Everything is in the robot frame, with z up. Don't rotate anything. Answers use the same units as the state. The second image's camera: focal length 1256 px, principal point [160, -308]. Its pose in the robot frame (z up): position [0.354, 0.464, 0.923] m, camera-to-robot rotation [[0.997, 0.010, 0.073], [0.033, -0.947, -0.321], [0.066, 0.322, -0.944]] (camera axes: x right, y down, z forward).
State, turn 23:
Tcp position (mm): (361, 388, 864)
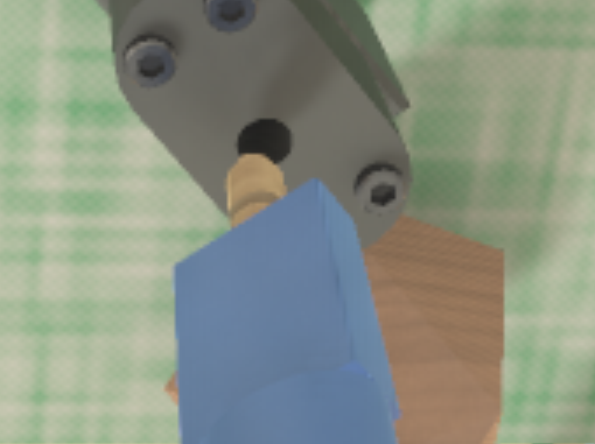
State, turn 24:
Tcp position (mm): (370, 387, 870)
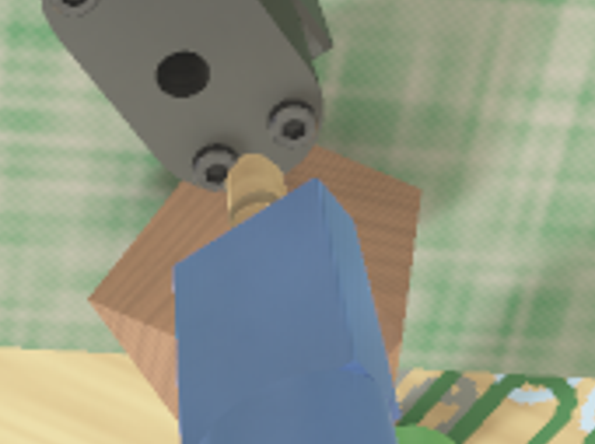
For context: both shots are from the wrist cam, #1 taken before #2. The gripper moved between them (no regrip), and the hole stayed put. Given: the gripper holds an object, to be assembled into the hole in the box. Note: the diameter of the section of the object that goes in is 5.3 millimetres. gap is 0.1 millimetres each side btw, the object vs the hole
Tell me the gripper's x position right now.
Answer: 370 mm
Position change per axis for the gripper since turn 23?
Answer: (9, -1, 6)
